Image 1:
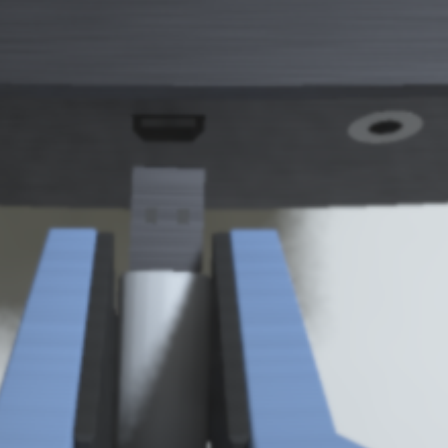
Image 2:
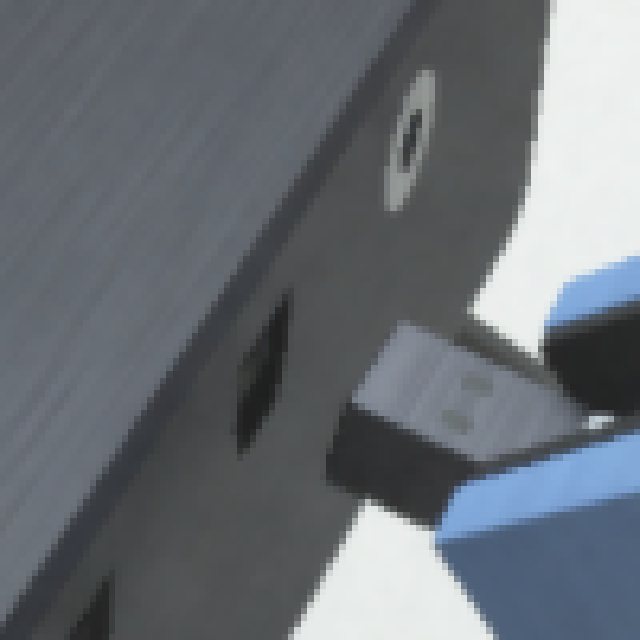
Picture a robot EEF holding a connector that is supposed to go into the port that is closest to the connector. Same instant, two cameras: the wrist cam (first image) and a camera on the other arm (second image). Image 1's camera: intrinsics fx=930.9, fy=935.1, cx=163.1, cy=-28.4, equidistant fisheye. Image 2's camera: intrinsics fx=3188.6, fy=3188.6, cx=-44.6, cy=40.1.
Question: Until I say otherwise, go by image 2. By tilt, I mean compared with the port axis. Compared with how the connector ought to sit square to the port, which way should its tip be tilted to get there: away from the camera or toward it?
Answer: Away from the camera
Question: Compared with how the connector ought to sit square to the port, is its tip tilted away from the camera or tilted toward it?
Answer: Toward it
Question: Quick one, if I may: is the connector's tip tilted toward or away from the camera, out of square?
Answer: Toward
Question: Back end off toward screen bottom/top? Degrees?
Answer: Toward screen bottom, 8.9°
